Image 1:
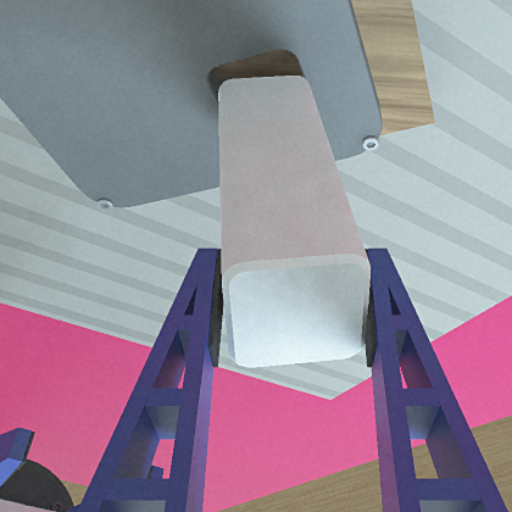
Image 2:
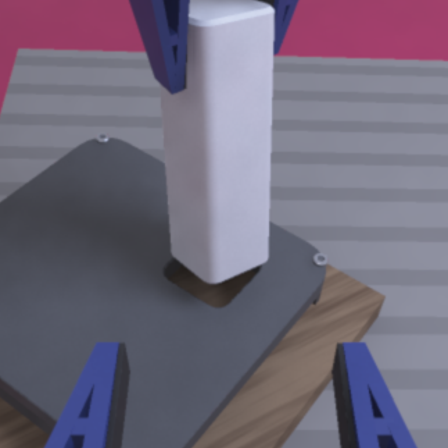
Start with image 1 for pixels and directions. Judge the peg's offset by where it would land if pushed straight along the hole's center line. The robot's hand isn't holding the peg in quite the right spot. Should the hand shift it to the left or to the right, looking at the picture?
It should shift it to the left.
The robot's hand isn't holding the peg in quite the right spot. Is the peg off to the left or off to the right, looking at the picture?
It's off to the right.
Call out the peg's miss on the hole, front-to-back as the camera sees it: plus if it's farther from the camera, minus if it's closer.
+2.4 mm
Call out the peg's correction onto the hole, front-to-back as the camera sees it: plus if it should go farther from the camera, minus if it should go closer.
-2.4 mm
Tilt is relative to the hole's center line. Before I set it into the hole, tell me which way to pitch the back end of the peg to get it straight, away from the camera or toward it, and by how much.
Away from the camera by 15°
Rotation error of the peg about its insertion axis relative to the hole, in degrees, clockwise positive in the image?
+18
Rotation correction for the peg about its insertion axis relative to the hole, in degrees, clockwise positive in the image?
-18
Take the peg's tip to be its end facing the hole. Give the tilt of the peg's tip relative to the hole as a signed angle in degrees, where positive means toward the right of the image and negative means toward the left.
-5°
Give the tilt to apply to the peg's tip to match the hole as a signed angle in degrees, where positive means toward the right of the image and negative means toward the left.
+5°
